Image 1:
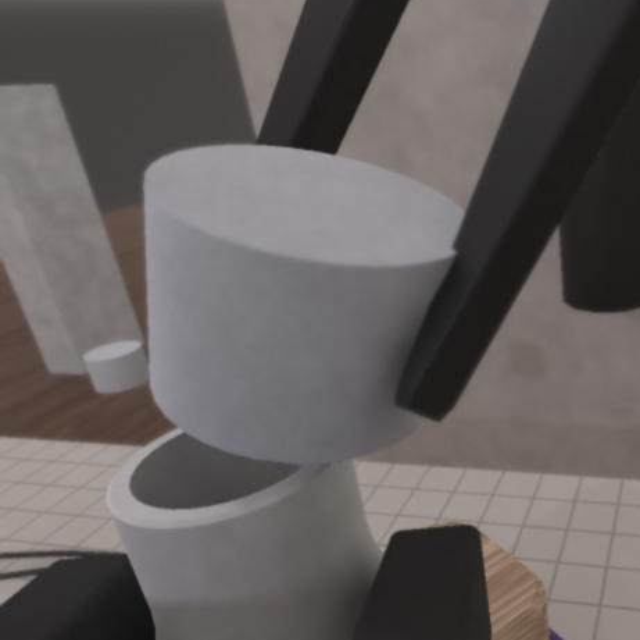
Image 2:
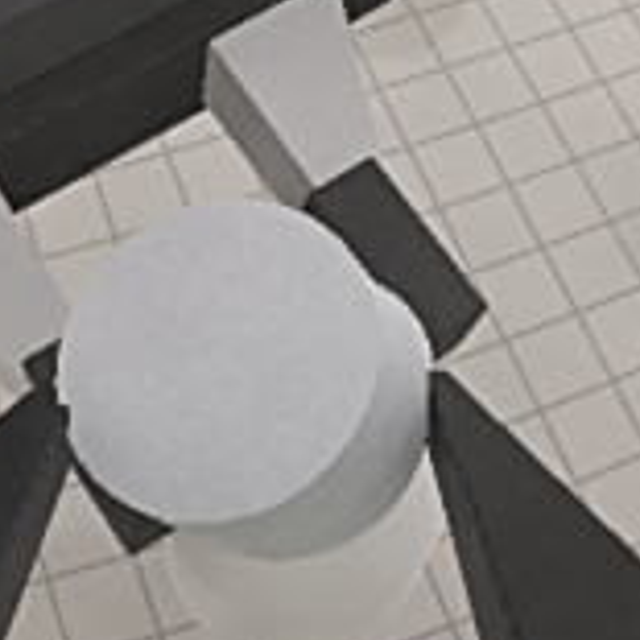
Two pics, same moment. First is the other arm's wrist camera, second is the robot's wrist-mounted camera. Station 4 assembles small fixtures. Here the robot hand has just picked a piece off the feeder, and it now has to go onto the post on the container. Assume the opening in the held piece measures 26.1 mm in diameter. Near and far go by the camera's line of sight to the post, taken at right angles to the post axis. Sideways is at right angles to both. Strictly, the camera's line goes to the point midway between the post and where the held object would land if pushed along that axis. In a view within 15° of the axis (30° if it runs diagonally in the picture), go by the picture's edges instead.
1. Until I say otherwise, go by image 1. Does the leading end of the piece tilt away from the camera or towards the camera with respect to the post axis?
away
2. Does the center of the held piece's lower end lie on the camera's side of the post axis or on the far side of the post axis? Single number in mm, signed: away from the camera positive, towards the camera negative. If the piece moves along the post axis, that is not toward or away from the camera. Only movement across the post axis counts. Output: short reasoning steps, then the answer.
Image 1: leading end at [305, 375], post at [233, 452]
Image 2: leading end at [286, 416], post at [321, 366]
Let g be the gap along the axis, d the offset away from image 1's camera, and s the offset to the right in image 1
s ≈ 9.3 mm
In image 1 it looks 5.8 mm out along the axis: 0.89 g + 0.45 d - 0.03 s = 5.8
In image 2 it looks -2.7 mm across the axis (right is positive): 0.93 d - 0.36 s = -2.7
Solving: g = 6.5 mm, d = 0.7 mm
So: +0.7
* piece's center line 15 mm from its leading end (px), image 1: [318, 257]
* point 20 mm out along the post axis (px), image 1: [179, 281]
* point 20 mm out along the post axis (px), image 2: [332, 284]
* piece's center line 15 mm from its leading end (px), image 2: [236, 375]
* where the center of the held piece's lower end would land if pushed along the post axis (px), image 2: [284, 438]
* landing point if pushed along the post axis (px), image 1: [317, 425]
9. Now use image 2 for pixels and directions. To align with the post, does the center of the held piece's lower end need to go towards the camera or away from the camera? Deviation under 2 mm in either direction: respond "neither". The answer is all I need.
away
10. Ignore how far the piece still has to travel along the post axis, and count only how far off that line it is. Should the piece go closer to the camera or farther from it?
Farther
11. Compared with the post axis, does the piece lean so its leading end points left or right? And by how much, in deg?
19° right
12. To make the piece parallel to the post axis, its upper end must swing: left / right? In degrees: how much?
19° right
